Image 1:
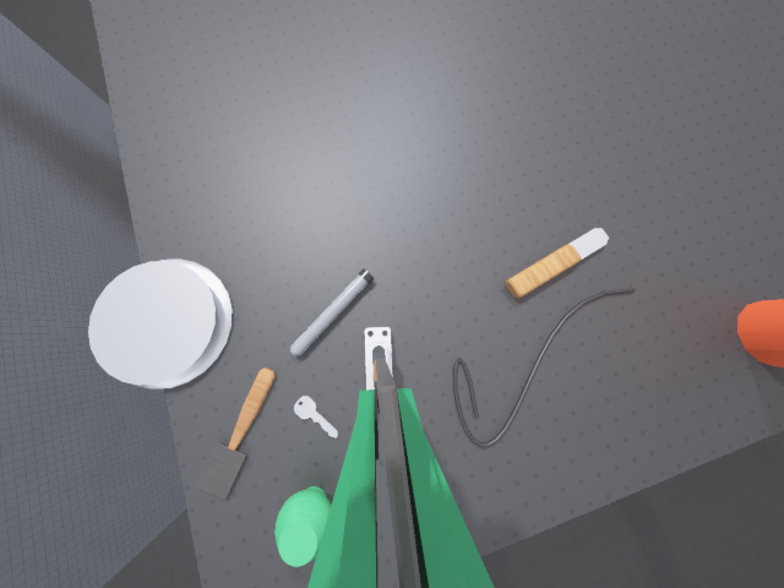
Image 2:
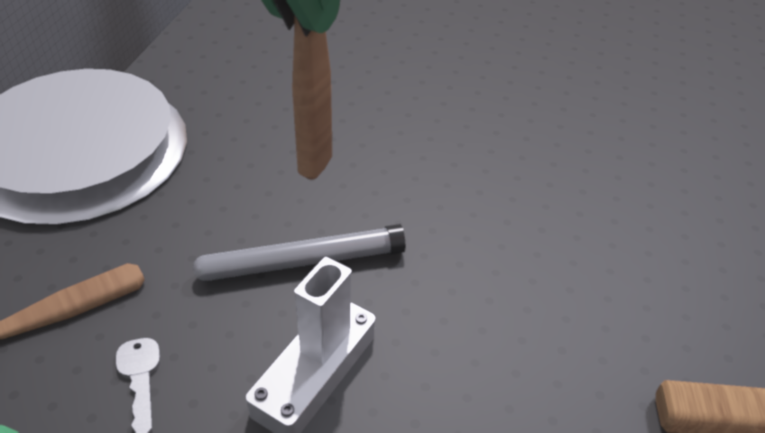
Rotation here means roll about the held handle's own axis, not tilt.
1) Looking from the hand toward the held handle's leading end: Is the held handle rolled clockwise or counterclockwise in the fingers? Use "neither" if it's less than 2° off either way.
Counterclockwise
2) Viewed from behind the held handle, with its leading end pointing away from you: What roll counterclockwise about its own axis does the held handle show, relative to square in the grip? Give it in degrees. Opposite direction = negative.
5
